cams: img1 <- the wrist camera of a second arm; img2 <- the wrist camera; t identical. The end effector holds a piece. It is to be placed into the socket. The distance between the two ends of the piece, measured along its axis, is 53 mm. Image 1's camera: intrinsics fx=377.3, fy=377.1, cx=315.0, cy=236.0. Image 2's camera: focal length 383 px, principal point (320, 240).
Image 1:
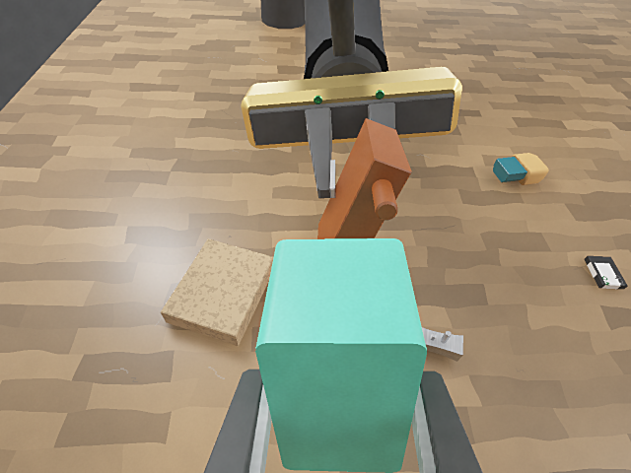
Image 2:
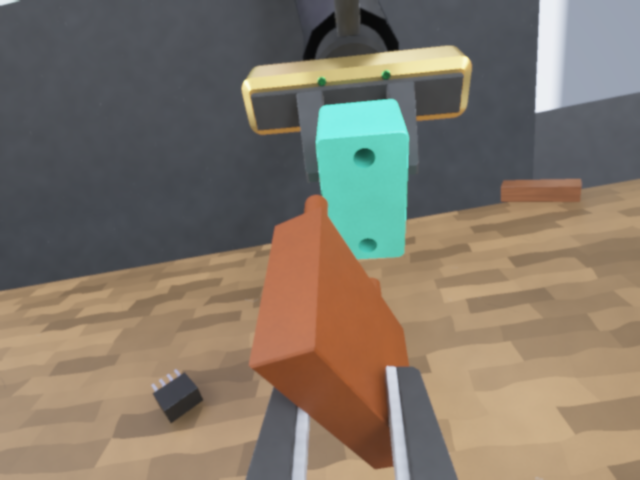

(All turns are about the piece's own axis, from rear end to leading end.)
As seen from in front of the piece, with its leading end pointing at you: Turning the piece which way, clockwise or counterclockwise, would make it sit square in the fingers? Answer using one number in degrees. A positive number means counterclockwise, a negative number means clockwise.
+25
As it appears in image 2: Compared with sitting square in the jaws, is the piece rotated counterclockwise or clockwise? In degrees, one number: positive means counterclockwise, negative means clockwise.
+25
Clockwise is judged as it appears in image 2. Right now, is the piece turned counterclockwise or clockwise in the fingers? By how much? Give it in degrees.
25° counterclockwise
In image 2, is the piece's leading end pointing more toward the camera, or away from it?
Away
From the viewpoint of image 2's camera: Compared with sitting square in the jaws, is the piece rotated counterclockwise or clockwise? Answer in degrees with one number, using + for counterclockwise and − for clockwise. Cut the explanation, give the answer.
+25
